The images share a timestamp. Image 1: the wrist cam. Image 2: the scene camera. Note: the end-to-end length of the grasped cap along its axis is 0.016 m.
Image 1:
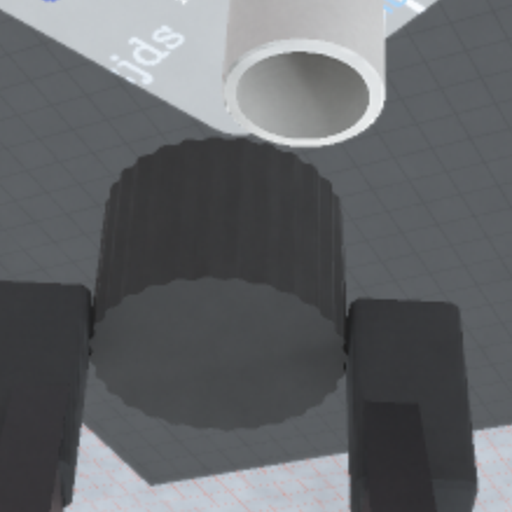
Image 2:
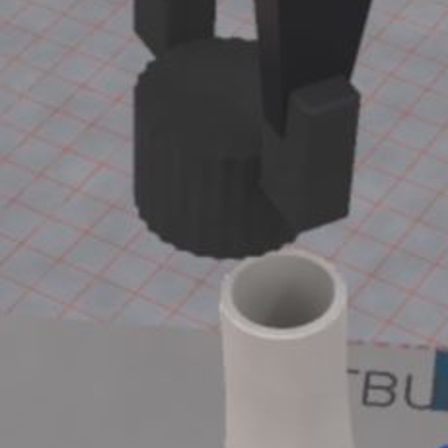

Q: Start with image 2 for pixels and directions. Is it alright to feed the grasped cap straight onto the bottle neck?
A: No. Swing the grasped cap's back end 4 degrees to the left, pivoting on its leading end. Move the grasped cap 7 mm to the right and 4 mm toward the viewer. Then slide it straight on.
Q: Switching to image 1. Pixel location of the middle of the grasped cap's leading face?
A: (223, 218)
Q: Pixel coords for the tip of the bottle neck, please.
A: (302, 97)
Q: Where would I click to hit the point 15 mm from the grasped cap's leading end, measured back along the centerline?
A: (217, 350)
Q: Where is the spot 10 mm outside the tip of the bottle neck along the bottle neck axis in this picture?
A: (299, 177)
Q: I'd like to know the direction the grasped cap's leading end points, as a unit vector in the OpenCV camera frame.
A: [0.05, -0.66, 0.75]
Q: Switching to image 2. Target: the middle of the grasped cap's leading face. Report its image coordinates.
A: (225, 196)
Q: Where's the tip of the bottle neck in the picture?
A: (283, 291)
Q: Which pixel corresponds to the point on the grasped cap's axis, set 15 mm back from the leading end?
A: (229, 101)
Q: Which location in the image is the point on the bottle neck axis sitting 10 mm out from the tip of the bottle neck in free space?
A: (281, 233)
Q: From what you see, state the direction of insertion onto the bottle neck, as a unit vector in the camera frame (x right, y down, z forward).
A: [0.02, 0.66, 0.75]
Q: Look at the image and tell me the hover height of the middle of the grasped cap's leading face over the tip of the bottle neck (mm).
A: 13 mm
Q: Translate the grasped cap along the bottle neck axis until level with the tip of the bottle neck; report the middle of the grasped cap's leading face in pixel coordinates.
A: (230, 269)
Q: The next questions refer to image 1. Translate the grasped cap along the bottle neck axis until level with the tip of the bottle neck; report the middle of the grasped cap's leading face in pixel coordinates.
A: (232, 117)
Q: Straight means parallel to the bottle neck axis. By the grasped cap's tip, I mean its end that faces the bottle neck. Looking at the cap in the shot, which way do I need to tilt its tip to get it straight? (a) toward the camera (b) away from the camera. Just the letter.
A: a
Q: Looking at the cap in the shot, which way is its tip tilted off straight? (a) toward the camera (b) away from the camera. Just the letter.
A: b
